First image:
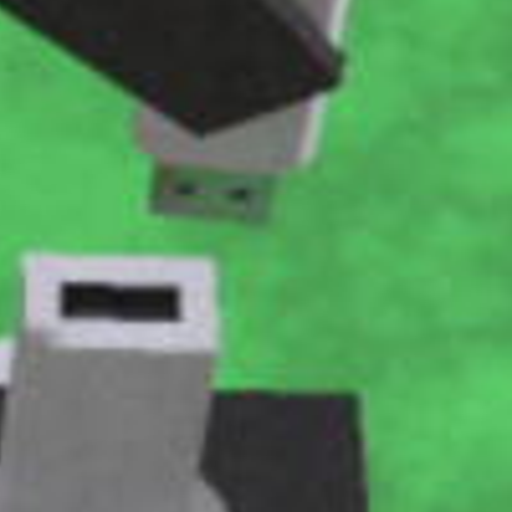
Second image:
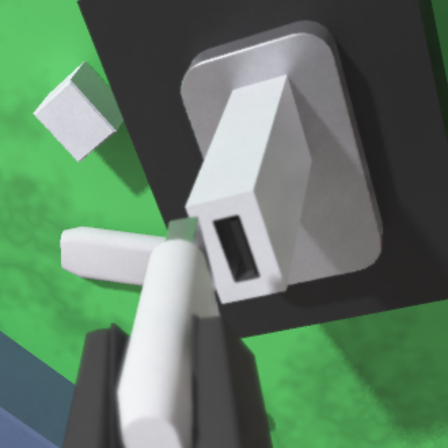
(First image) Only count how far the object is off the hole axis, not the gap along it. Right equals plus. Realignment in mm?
-6.9 mm
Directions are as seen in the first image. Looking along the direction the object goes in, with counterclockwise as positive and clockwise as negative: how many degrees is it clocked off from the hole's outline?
-6°
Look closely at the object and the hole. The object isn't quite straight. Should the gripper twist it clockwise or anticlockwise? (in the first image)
anticlockwise
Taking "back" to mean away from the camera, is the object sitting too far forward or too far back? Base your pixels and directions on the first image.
too far back
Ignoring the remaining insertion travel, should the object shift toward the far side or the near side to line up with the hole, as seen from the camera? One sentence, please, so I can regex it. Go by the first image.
It should shift toward the near side.
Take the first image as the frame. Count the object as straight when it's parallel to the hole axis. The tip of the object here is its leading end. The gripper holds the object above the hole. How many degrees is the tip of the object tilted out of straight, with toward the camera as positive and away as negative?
-6°
